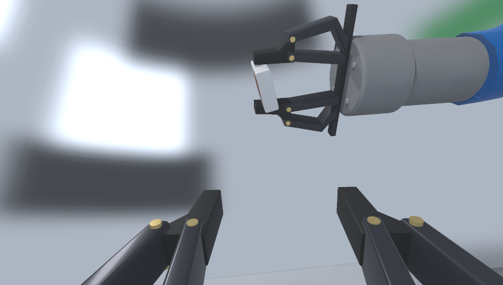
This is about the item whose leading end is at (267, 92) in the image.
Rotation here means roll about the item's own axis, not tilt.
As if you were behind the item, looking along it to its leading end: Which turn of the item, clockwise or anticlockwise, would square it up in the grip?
Anticlockwise
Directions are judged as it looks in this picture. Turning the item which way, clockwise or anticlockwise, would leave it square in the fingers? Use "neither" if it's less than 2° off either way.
Clockwise
